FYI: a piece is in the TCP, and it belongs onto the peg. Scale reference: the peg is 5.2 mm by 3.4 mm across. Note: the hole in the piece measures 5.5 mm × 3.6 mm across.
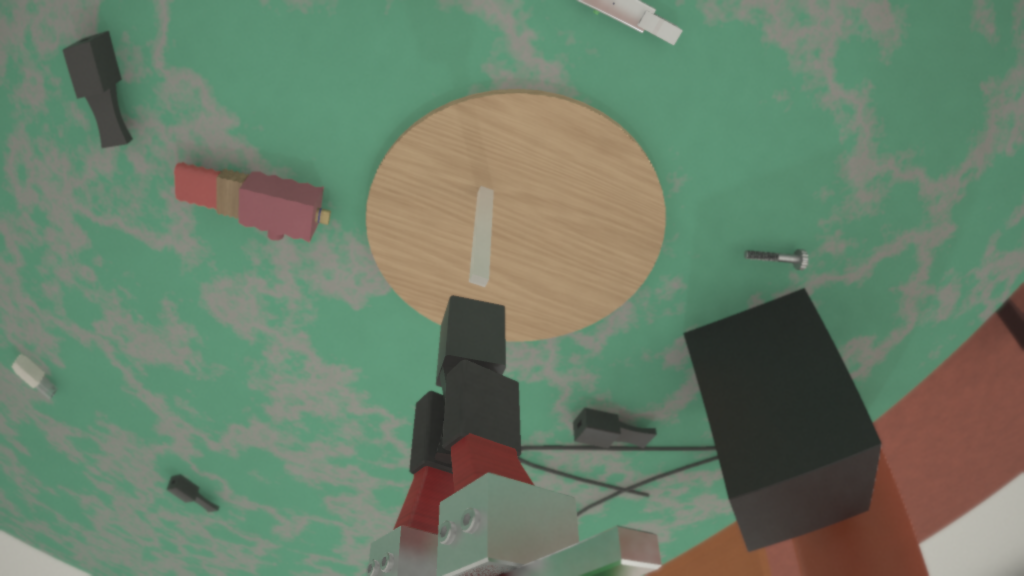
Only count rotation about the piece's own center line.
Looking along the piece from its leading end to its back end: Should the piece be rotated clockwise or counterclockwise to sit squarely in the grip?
Counterclockwise

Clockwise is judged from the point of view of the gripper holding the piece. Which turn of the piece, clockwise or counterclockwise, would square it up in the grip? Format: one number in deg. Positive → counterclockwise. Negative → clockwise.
-19

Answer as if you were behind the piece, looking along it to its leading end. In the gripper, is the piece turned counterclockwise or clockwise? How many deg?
19° counterclockwise

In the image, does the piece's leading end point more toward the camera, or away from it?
Away

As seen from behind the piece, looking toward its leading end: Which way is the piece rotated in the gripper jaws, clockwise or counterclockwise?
Counterclockwise
